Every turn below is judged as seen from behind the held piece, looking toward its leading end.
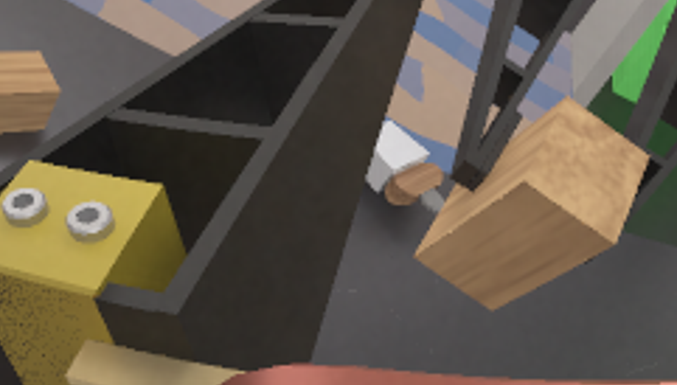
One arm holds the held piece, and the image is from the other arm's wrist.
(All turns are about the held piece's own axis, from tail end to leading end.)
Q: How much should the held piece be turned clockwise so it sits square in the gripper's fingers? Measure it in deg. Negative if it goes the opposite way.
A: 7
